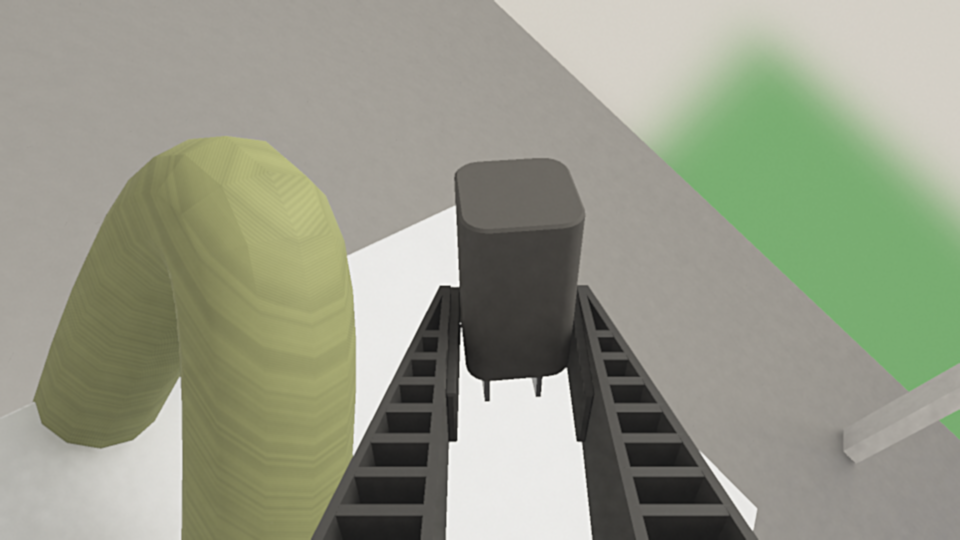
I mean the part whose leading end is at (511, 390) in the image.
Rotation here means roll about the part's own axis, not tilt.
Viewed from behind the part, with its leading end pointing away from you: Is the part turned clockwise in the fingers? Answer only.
no
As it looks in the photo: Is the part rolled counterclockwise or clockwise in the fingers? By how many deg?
6 deg counterclockwise
